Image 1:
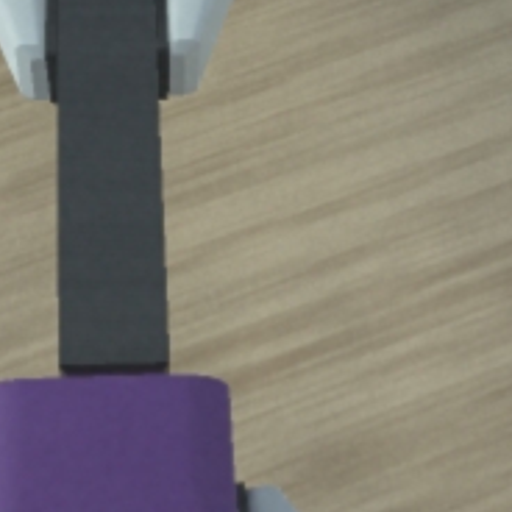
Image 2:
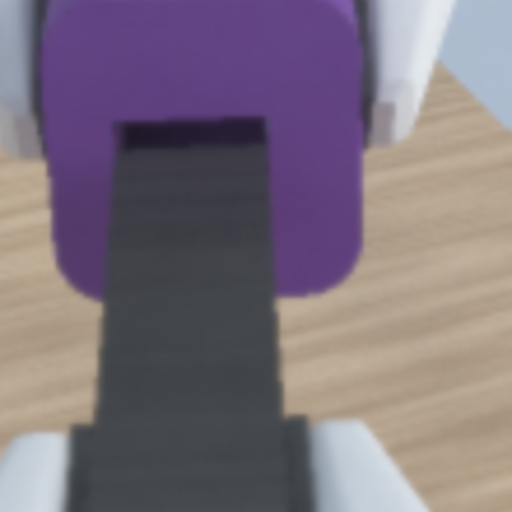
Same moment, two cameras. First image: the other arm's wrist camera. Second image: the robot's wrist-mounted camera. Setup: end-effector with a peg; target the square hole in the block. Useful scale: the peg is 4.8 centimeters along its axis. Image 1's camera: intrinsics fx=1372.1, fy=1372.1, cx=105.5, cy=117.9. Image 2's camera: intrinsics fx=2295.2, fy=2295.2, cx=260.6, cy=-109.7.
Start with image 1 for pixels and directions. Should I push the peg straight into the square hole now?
Yes. It's lined up and straight, so guide it straight in.
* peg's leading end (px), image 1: (115, 386)
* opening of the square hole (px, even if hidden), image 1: (116, 422)
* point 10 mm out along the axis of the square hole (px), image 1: (114, 330)
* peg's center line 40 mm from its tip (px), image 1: (108, 59)
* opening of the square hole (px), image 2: (193, 189)
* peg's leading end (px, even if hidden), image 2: (193, 212)
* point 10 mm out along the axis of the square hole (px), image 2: (193, 250)
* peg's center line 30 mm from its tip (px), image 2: (193, 430)
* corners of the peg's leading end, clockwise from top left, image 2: (123, 154), (257, 149), (262, 268), (130, 273)
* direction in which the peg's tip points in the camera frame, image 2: [-0.03, -0.33, 0.94]
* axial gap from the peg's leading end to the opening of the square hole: 4 mm
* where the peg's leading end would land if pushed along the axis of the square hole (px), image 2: (193, 189)
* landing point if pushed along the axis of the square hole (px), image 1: (116, 422)
